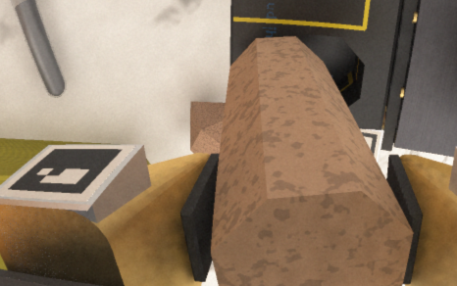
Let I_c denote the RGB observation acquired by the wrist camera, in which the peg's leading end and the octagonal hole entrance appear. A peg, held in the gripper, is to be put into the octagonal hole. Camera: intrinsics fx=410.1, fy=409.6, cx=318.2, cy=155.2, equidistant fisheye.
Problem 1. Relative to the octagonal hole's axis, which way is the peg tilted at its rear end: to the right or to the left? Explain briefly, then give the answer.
Tip at [277, 81]
50 mm back along its center line: [290, 152]
If it were straight, that would be at [258, 154]
The difference has a component of 32.1 px to the right
At about 4.07 px/mm, that's 32.1 / 4.07 = 7.9 mm
Its rear end leans asin(7.9 / 50) = 9° that way, so its tip points to the left
Answer: right
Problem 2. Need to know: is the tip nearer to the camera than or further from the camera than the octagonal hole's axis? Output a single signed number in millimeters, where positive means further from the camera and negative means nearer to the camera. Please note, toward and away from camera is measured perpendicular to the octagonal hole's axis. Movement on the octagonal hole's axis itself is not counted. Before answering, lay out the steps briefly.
Tip at [277, 81], octagonal hole at [318, 78]
Gap along the axis ≈ 11.4 mm
Pushed straight in, it lands at [280, 71]
Its miss has a component of 1.7 px nearer to the camera
Scale that way ≈ 2.46 px/mm
Offset = 1.7 / 2.46 = 0.7 mm
Answer: -0.7
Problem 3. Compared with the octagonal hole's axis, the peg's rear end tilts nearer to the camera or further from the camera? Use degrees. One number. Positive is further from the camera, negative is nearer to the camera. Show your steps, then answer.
Tip at [277, 81]
50 mm back along its center line: [290, 152]
If it were straight, that would be at [258, 154]
The difference has a component of 5.5 px nearer to the camera
At about 3.47 px/mm, that's 5.5 / 3.47 = 1.6 mm
Its rear end leans asin(1.6 / 50) = 2° that way, so its tip points further from the camera
Answer: -2
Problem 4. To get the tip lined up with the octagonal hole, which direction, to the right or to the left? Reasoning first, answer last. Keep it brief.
Tip at [277, 81], octagonal hole at [318, 78]
Gap along the axis ≈ 11.4 mm
Pushed straight in, it lands at [280, 71]
Its miss has a component of 39.1 px to the left
Scale that way ≈ 2.64 px/mm
Offset = 39.1 / 2.64 = 14.8 mm
Answer: right
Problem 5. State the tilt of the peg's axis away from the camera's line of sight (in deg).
21
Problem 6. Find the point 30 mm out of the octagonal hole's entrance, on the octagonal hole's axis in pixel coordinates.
[318, 111]
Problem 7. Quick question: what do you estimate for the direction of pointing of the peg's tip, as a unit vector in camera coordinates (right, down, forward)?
[-0.15, -0.51, 0.85]
